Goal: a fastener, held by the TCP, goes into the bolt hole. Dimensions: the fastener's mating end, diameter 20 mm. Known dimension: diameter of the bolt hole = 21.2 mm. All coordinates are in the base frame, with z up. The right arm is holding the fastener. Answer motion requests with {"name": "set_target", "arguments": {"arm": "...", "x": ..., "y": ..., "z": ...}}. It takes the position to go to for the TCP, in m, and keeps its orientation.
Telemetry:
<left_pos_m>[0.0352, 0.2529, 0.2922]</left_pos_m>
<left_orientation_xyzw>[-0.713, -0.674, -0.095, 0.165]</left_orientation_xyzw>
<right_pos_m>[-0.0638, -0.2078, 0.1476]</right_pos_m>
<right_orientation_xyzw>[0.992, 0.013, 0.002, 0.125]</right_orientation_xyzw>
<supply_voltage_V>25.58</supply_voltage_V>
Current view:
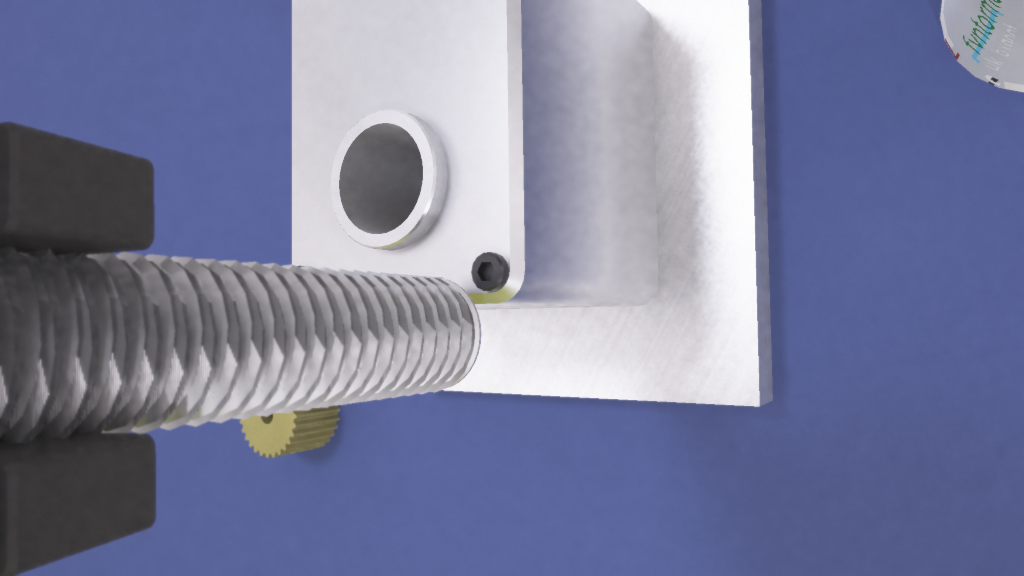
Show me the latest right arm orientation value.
[0.992, 0.013, 0.002, 0.125]
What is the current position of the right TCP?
[-0.0638, -0.2078, 0.1476]
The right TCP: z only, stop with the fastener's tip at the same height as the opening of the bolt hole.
{"name": "set_target", "arguments": {"arm": "right", "x": -0.0638, "y": -0.2078, "z": 0.1444}}
